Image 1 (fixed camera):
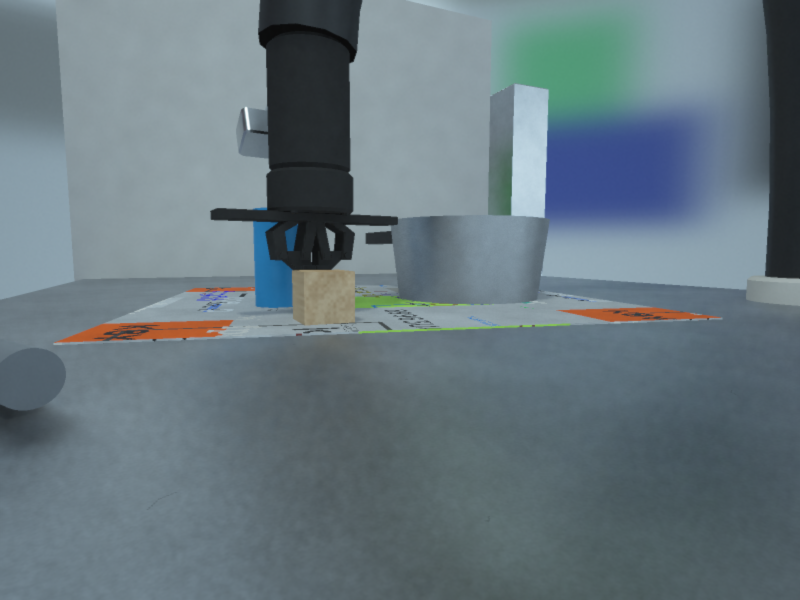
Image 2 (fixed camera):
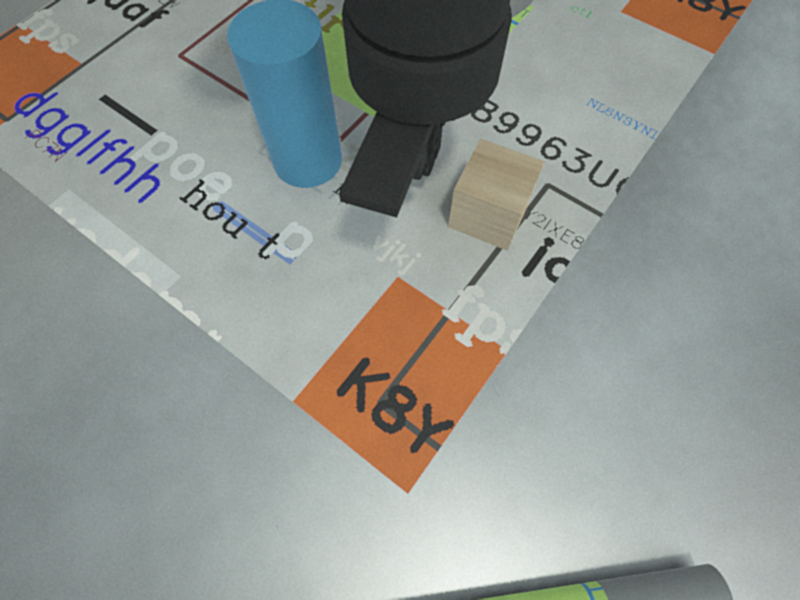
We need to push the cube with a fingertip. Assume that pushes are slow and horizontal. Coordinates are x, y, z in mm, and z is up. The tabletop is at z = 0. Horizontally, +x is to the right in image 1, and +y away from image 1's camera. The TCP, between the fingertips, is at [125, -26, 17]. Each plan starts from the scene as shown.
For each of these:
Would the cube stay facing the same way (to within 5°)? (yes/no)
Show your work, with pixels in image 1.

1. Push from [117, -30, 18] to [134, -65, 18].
Center of mass: [322, 295]
Path: [300, 286] to [315, 290]
Looking along the push, its line passes 5 mm right of the center of mass.
Pushing on the right turns it counterclockwise.
Answer: no

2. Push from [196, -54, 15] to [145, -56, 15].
Center of mass: [322, 295]
Path: [419, 294] to [336, 294]
Looking along the push, its line passes 6 mm right of the center of mass.
Pushing on the right turns it counterclockwise.
Answer: no

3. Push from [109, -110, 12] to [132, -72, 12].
Center of mass: [322, 295]
Path: [250, 309] to [310, 301]
The line of the push goes through the center of mass.
The fingertip meets that side 33° from head-on, so it slides along it, and the force ends up right of the center of mass.
That turns it counterclockwise.
Answer: no

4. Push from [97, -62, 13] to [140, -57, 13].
Center of mass: [322, 295]
Path: [254, 299] to [327, 298]
Looking along the push, its line passes 6 mm left of the center of mass.
Pushing on the left turns it clockwise.
Answer: no
